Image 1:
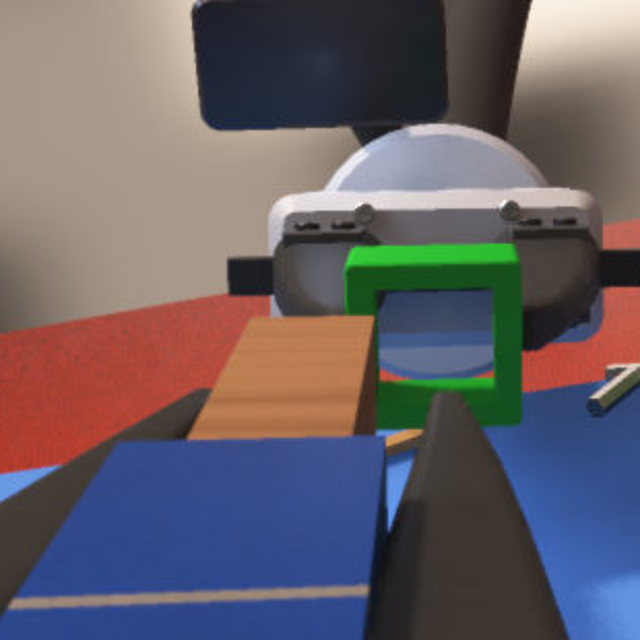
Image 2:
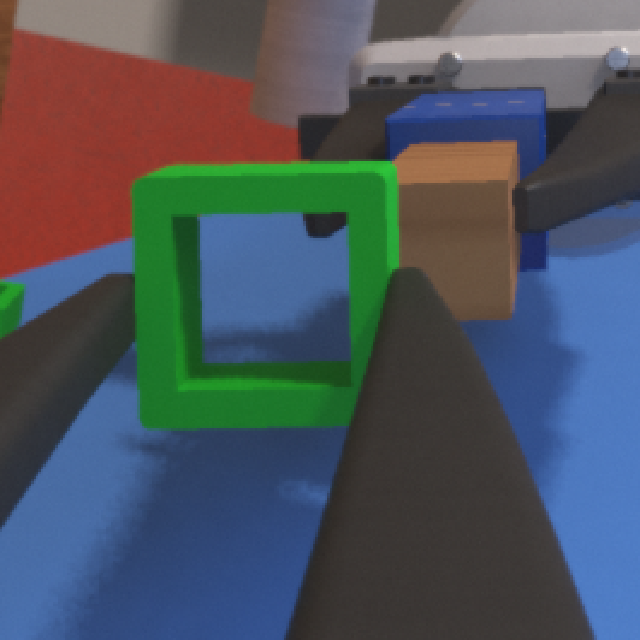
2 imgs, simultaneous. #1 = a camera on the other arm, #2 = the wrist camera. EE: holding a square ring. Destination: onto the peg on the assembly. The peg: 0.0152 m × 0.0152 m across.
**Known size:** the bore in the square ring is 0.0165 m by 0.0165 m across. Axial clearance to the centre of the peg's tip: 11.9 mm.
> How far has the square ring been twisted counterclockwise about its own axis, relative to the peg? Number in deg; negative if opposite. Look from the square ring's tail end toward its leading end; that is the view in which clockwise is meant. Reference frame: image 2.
-1
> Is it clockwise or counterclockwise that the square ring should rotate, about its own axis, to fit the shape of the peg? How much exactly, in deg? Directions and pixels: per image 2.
1° counterclockwise
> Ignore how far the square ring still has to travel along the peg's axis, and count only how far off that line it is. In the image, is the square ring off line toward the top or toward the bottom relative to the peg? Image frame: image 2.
Toward the bottom
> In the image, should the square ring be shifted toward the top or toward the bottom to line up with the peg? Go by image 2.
Toward the top
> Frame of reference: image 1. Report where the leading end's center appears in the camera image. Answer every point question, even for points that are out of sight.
[435, 347]
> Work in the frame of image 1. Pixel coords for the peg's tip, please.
[314, 374]
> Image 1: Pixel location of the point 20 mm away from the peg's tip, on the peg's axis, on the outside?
[328, 328]
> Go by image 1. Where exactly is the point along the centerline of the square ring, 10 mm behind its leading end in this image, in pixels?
[435, 326]
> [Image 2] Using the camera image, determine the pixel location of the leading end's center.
[282, 280]
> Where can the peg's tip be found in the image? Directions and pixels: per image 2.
[439, 252]
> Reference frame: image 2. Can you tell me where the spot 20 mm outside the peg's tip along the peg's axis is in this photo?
[424, 286]
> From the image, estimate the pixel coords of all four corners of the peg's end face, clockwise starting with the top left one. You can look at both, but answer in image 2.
[367, 184], [507, 180], [512, 319], [373, 323]
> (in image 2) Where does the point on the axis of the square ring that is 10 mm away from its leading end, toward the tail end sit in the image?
[263, 300]
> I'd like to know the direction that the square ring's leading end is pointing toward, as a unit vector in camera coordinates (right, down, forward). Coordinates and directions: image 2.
[0.02, -0.03, 1.00]
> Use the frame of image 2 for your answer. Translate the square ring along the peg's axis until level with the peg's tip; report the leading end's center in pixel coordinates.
[302, 260]
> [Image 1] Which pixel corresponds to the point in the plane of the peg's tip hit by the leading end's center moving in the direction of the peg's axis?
[434, 375]
